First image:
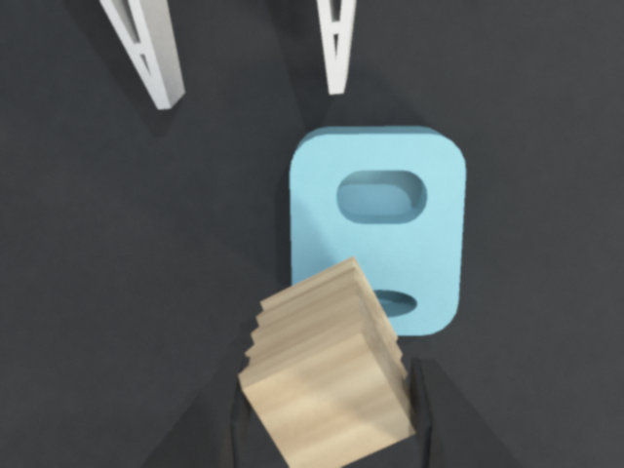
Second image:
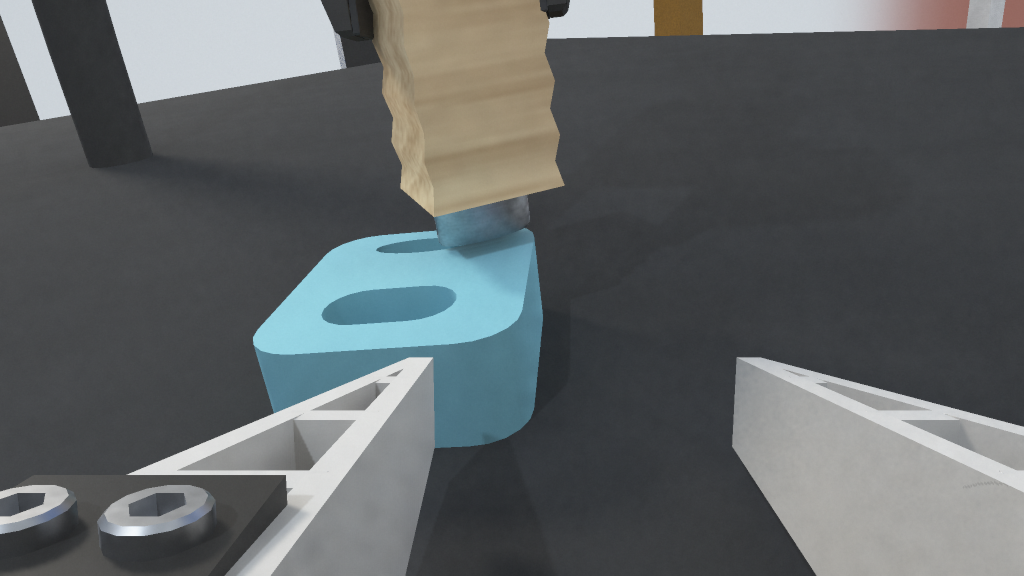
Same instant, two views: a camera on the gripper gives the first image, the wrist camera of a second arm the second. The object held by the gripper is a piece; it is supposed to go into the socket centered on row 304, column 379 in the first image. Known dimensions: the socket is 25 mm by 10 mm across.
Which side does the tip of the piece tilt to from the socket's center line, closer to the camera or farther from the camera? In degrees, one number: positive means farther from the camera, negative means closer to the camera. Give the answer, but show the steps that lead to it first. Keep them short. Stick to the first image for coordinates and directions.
If it were straight, the piece would be seen about 22° from end-on
It's seen about 21° from end-on
Its tail end leans 22 - 21 = 1° closer to the camera, so its tip points farther from the camera
Answer: 1

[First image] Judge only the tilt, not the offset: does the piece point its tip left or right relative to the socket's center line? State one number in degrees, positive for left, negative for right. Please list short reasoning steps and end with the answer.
Tip at (329, 305)
50 mm back along its center line: (329, 377)
If it were straight, that would be at (329, 381)
The difference has a component of 0.9 px right
At about 3.99 px/mm, that's 0.9 / 3.99 = 0.2 mm
Its tail end leans asin(0.2 / 50) = 0° that way
Answer: 0

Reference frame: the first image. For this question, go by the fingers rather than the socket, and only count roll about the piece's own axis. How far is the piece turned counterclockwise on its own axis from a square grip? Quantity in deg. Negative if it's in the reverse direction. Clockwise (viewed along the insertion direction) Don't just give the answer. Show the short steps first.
Across its tip, its midline runs from (298, 320) to (360, 290)
Square in the fingers, that would run from (294, 305) to (364, 305)
So it's rolled about 28° counterclockwise
Answer: 28

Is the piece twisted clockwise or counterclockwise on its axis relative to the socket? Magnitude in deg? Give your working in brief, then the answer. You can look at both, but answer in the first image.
Across its tip, its midline runs from (298, 320) to (360, 290)
Matched to the socket, that would run from (294, 305) to (364, 305)
So it's rolled about 28° counterclockwise
Answer: 28 degrees counterclockwise

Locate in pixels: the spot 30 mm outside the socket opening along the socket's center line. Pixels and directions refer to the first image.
(387, 343)

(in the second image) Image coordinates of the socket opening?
(423, 245)

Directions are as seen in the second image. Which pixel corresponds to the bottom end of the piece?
(485, 234)

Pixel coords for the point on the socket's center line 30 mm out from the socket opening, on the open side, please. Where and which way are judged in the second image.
(402, 128)

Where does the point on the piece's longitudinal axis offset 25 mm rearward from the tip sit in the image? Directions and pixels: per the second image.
(471, 135)

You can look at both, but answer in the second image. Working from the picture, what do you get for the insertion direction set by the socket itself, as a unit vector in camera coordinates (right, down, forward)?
[0.12, 0.91, 0.39]

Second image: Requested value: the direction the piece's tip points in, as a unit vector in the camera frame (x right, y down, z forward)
[0.12, 0.90, 0.41]

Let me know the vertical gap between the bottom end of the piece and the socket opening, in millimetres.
1.6

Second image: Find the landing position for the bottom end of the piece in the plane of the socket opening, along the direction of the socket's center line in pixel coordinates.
(486, 240)

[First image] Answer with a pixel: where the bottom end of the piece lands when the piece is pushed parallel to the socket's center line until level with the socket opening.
(329, 303)
